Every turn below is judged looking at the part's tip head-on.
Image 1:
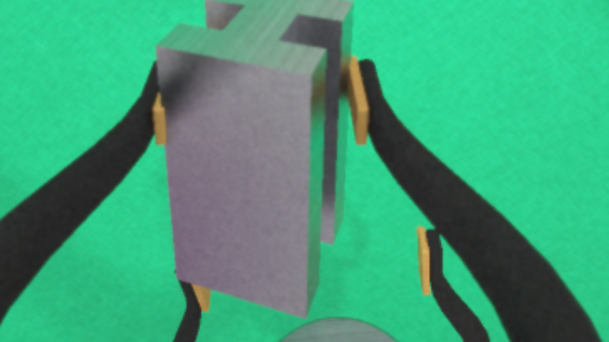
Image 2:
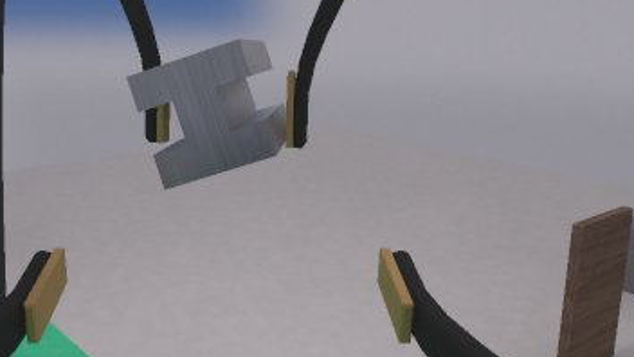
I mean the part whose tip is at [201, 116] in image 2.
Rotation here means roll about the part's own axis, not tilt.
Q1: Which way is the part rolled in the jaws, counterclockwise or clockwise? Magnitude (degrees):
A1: Counterclockwise, 19.5°
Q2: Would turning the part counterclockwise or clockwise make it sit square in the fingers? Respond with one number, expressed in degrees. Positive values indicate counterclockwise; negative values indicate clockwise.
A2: -19.5
